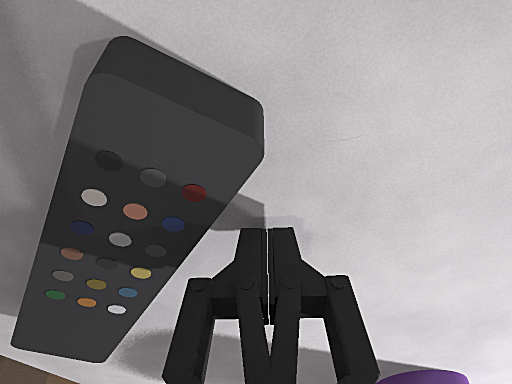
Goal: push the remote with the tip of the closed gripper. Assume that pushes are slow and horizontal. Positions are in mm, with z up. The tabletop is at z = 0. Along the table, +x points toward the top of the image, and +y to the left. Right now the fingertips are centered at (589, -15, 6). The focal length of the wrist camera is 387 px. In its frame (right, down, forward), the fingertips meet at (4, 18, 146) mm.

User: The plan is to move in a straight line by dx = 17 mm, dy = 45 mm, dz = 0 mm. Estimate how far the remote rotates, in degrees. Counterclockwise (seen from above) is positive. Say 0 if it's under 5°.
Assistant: 23
